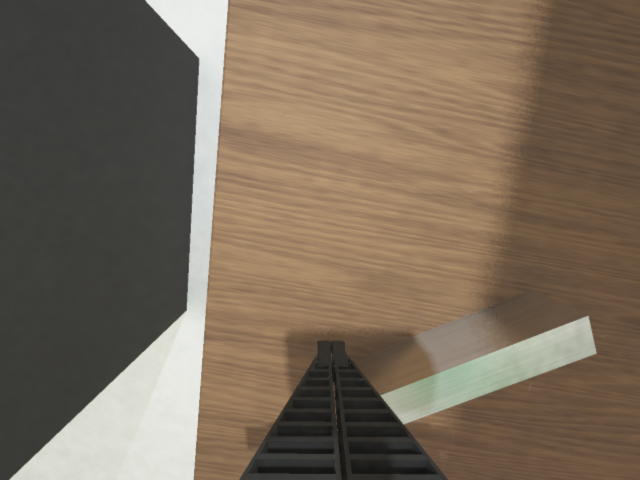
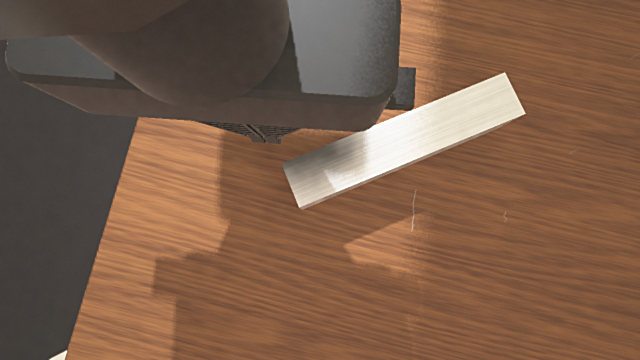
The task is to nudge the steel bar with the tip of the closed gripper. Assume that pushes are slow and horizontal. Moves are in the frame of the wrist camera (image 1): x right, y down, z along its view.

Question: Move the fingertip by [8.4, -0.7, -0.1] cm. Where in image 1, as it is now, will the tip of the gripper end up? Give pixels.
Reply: [462, 337]

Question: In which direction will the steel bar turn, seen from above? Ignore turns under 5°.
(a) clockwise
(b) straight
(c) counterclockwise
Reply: b

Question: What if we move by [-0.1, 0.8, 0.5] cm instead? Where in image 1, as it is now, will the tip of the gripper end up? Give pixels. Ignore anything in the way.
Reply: [329, 356]

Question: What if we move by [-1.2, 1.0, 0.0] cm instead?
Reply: [311, 364]

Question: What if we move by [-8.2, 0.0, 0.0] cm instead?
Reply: [203, 348]
